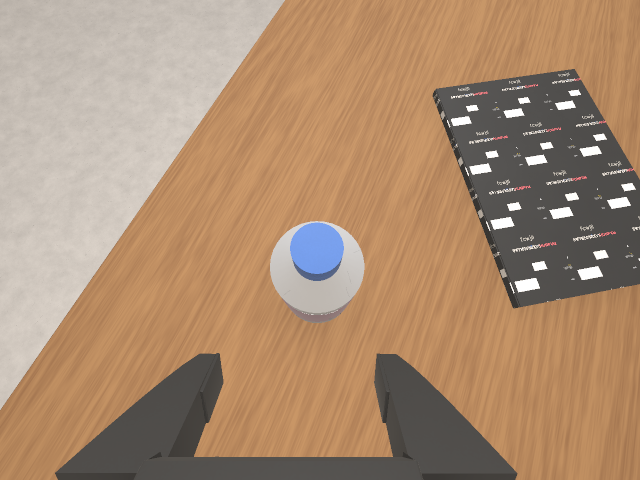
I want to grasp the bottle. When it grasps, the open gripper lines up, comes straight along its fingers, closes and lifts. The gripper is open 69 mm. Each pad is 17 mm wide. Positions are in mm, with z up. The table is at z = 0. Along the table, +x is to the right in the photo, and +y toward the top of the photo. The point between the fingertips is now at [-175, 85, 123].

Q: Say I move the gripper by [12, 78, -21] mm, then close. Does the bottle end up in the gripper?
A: Yes

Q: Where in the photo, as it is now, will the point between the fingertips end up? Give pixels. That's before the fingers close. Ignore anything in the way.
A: [323, 223]

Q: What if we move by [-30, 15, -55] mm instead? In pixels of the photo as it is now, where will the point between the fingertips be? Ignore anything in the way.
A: [257, 337]

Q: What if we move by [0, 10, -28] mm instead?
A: [302, 345]
